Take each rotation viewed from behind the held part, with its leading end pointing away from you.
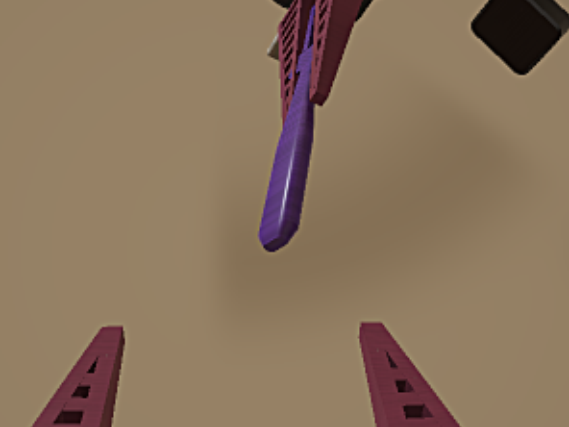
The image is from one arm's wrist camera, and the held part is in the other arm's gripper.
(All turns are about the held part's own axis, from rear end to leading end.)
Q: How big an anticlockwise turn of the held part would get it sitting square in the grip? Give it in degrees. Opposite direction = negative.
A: -15
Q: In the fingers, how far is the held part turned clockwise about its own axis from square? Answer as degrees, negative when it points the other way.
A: -15
